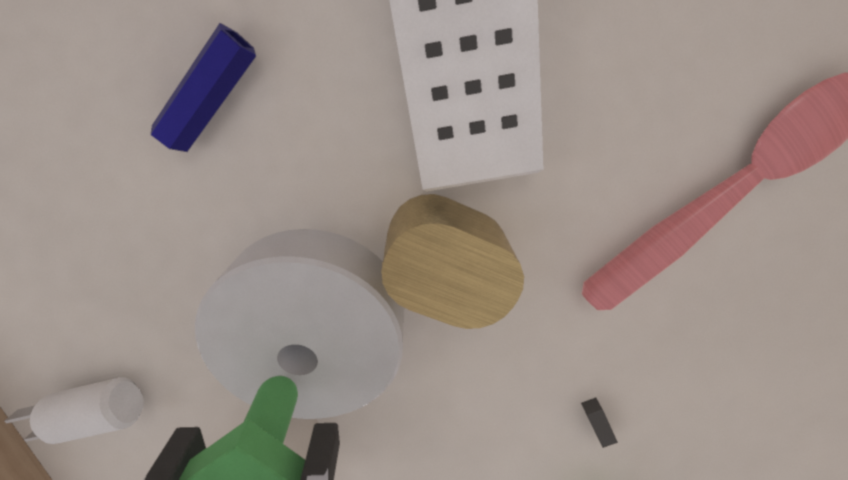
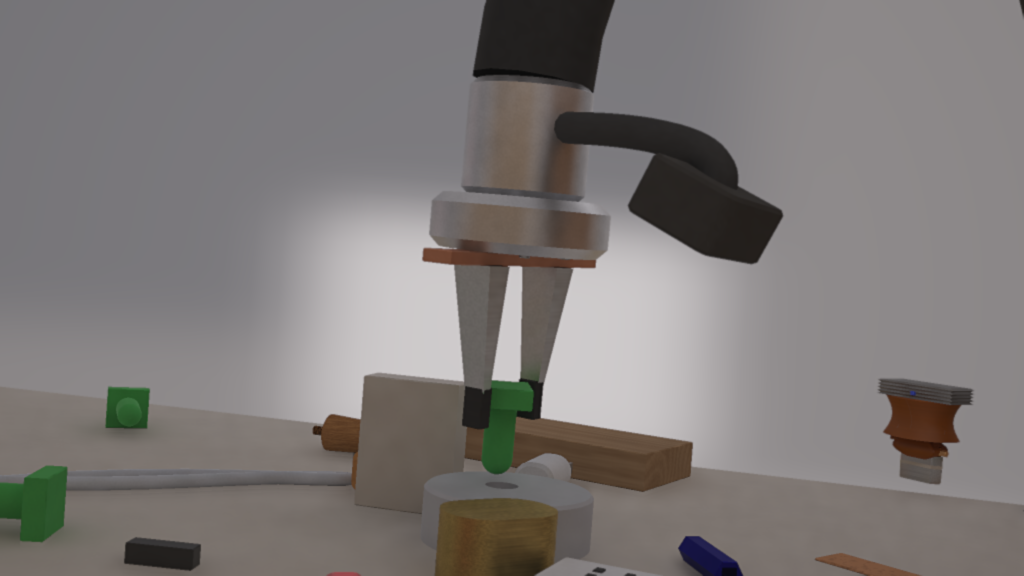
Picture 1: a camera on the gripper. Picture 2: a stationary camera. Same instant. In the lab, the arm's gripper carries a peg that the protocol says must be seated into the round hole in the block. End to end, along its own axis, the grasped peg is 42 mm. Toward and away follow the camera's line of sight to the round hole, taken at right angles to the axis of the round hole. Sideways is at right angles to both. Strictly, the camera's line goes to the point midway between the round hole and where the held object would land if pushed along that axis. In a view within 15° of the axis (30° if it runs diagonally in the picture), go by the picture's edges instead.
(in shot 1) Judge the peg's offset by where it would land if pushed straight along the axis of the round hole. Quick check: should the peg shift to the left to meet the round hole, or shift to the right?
It should shift to the right.

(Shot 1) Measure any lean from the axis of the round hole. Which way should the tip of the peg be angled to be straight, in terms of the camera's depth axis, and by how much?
Toward the camera, 2°

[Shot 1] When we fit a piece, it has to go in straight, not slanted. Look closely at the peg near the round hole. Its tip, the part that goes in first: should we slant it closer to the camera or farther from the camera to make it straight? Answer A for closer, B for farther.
A

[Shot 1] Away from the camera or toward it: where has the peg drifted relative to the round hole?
Away from it

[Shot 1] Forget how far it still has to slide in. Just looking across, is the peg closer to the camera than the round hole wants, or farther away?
farther away
